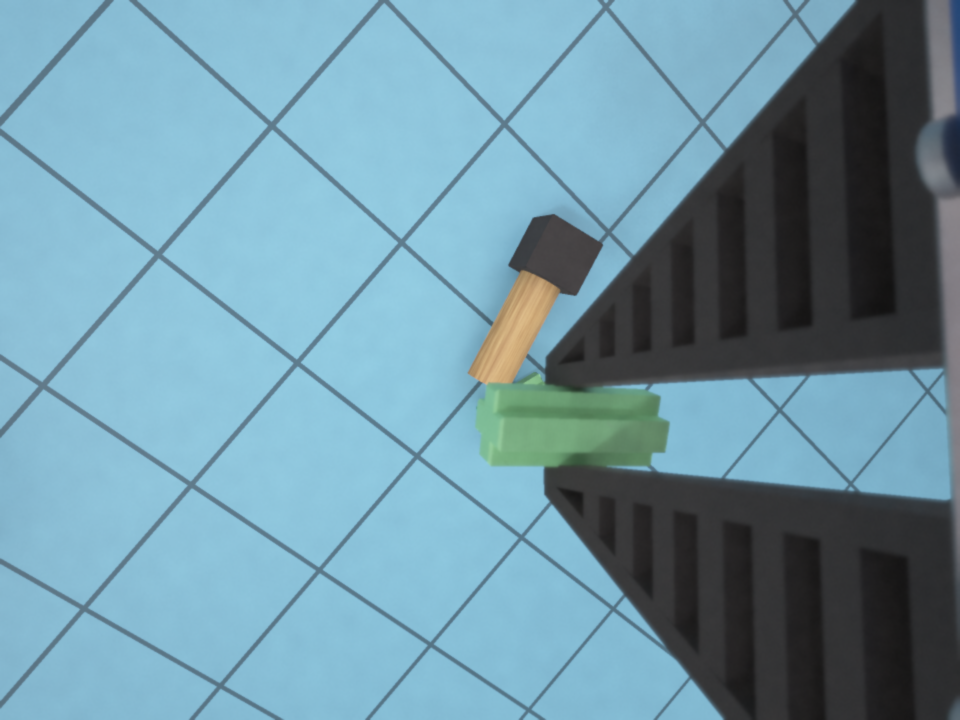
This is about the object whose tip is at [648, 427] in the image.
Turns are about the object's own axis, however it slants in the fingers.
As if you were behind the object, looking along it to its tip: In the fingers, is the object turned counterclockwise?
No
